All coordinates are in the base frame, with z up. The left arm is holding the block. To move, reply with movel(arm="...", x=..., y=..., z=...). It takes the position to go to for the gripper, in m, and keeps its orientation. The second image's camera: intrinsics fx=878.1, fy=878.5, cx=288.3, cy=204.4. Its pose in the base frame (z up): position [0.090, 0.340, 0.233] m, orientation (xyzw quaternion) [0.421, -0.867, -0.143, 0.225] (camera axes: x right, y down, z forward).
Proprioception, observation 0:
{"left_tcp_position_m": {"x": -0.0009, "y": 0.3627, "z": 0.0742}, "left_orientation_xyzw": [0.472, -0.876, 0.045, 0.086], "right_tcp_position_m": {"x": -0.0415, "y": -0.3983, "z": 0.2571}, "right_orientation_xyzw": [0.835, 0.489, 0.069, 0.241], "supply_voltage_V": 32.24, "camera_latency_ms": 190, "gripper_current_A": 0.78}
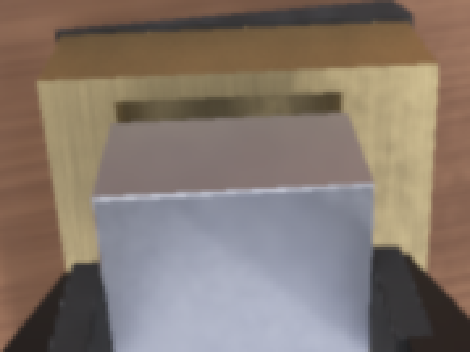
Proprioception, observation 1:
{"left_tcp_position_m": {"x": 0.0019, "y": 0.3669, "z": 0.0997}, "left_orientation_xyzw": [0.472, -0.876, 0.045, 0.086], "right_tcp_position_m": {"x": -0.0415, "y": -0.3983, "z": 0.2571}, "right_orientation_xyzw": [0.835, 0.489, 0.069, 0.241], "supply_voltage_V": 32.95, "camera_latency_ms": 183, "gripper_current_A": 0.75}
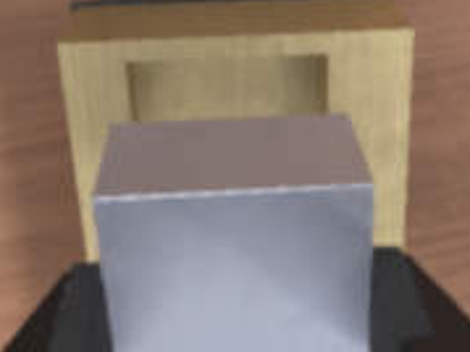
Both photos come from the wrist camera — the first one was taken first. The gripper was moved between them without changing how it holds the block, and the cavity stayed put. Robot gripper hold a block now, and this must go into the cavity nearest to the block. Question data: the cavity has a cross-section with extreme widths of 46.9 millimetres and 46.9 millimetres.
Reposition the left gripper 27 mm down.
movel(arm="left", x=0.0019, y=0.3669, z=0.0727)

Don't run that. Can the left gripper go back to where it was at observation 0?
movel(arm="left", x=-0.0009, y=0.3627, z=0.0742)
